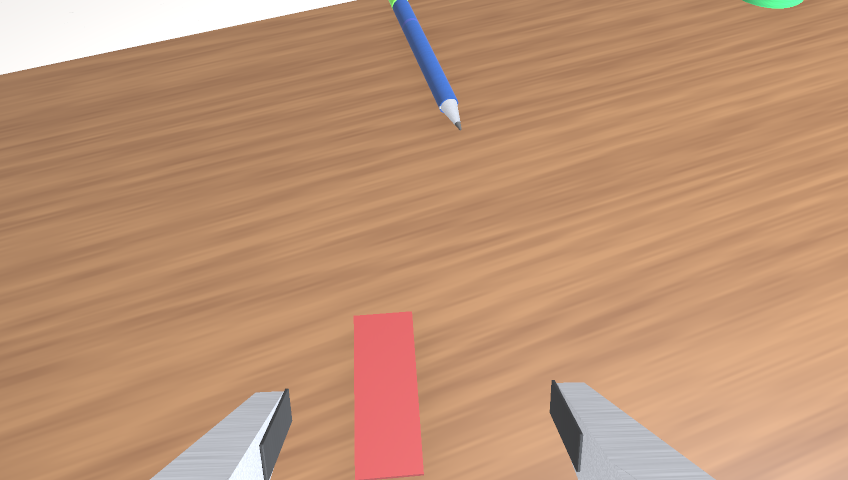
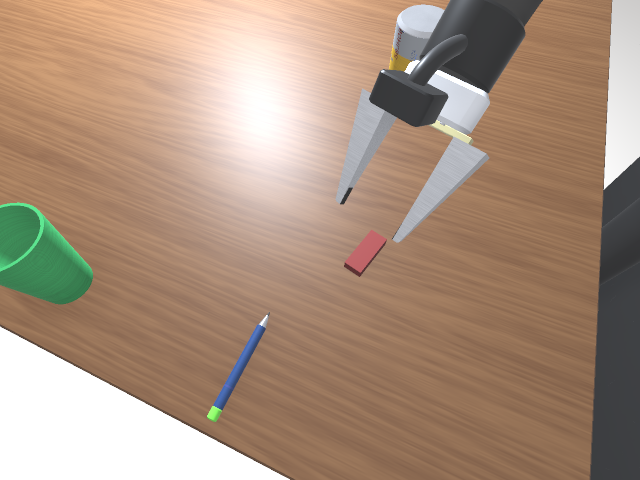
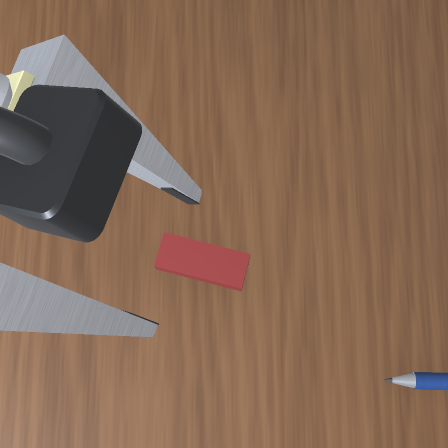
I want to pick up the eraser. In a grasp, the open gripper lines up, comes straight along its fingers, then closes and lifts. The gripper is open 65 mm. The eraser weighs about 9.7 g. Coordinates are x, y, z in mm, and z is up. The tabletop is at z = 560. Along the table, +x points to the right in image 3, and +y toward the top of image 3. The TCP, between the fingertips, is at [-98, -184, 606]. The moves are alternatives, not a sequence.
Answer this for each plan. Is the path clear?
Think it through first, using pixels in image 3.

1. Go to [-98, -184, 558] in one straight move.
Path of the gripper's tip: [174, 262] to [180, 277]
Height above the table: 46 mm to -2 mm
After 44 mm, a finger hits the table at [157, 328].
Answer: No.

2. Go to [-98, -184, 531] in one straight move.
Path of the gripper's tip: [174, 262] to [183, 284]
Height above the table: 46 mm to -29 mm
After 44 mm, a finger hits the table at [157, 328].
Answer: No.

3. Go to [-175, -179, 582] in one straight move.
Path of the gripper's tip: [174, 262] to [38, 261]
Height above the table: 46 mm to 22 mm
Nothing is in the way.
Answer: Yes.

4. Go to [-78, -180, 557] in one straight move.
Path of the gripper's tip: [174, 262] to [214, 270]
Height above the table: 46 mm to -3 mm
After 48 mm, a finger hits the table at [188, 322].
Answer: No.
